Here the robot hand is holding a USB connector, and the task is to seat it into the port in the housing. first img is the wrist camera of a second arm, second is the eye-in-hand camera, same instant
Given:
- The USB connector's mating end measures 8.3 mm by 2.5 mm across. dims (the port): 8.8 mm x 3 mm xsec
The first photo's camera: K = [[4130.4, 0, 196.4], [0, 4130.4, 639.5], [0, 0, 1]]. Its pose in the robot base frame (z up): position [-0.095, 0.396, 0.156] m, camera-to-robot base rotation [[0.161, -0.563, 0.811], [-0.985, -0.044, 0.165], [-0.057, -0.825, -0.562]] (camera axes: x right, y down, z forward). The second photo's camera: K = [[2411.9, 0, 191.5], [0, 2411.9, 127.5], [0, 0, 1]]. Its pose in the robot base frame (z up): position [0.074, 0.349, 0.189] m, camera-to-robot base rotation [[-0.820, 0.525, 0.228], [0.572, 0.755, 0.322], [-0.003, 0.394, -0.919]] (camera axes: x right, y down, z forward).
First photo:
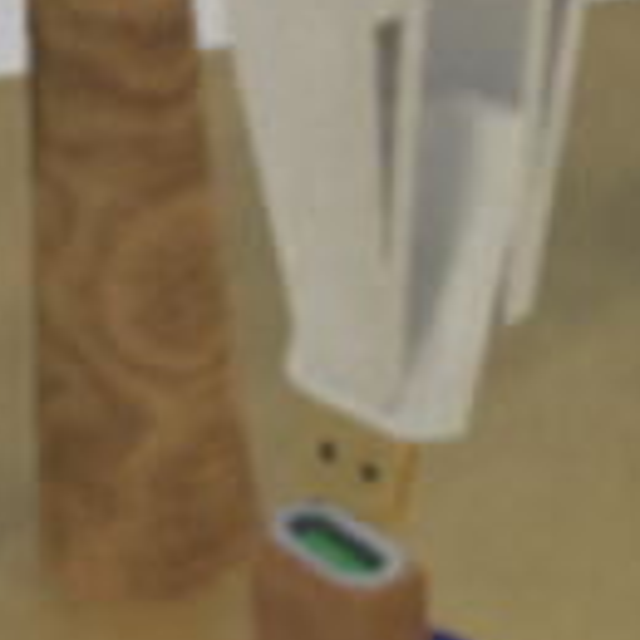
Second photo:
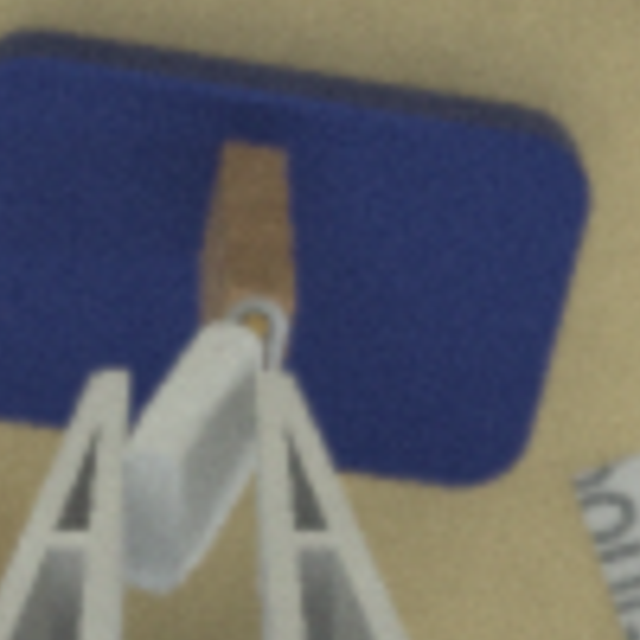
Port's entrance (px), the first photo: (336, 544)
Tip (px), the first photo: (351, 507)
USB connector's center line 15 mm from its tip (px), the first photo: (398, 288)
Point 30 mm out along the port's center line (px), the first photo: (317, 129)
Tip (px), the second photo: (254, 358)
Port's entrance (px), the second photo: (249, 356)
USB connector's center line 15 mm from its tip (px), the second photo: (202, 440)
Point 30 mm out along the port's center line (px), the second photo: (257, 555)
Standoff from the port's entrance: 4 mm
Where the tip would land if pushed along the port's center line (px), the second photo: (253, 337)
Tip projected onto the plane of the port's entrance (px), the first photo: (353, 556)
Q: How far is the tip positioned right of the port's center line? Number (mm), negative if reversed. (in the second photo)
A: 0
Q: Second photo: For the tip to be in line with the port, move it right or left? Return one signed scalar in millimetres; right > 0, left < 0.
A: 0
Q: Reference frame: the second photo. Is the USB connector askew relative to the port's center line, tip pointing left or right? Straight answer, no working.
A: Right
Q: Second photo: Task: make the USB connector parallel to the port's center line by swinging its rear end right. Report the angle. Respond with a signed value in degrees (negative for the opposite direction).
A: +16.6
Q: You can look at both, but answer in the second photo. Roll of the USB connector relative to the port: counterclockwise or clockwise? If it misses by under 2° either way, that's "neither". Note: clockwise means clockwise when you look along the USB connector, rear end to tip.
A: Counterclockwise
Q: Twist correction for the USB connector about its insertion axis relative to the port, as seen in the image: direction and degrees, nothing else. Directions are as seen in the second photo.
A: clockwise 9.6°
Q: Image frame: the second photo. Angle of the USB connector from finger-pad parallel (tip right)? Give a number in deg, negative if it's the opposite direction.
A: +16.9
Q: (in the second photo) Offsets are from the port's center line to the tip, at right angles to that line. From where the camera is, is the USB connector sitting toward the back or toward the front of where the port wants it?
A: front
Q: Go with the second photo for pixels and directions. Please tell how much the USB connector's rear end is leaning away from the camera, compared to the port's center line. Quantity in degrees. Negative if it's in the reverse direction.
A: -3.9
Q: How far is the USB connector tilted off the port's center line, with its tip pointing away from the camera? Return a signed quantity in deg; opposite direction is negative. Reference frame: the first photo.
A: -10.2
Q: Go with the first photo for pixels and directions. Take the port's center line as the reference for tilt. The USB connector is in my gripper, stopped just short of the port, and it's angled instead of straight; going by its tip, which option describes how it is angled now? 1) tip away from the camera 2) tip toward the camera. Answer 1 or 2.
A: 2
